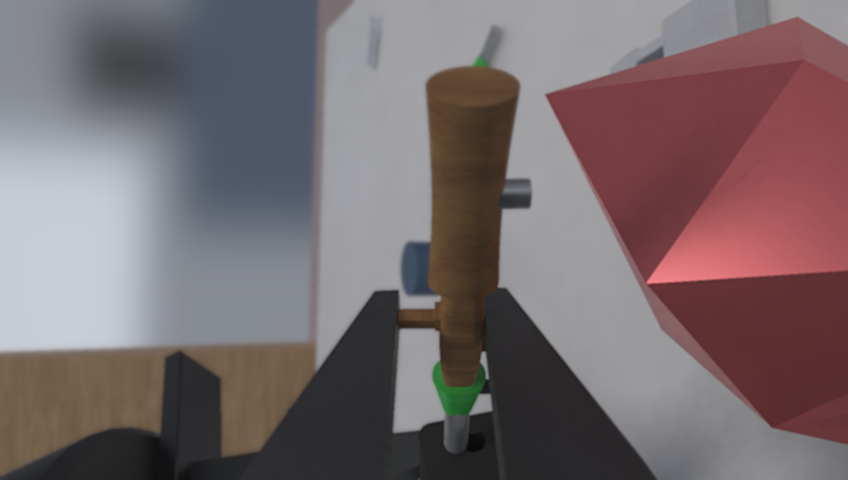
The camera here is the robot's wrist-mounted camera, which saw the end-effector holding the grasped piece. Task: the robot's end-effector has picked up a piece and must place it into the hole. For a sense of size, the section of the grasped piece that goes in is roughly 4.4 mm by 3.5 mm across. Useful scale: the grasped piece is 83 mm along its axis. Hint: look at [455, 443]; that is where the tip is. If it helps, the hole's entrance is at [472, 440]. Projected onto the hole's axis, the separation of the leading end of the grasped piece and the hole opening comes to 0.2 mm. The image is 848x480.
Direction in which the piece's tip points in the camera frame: [0.00, 0.66, 0.75]
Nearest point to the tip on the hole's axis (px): [473, 440]
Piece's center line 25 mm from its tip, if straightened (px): [459, 370]
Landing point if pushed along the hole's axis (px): [455, 443]
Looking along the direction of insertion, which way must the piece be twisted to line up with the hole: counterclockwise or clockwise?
counterclockwise
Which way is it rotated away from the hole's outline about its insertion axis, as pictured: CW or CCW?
CW
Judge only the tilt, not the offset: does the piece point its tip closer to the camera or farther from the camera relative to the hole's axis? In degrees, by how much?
2.3 deg farther
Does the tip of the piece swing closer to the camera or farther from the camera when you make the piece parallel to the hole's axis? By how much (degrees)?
2.3 deg closer
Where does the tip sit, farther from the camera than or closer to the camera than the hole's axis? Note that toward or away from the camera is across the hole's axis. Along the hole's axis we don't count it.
Closer
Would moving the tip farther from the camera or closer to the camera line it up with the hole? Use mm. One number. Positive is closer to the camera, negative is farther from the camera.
-1
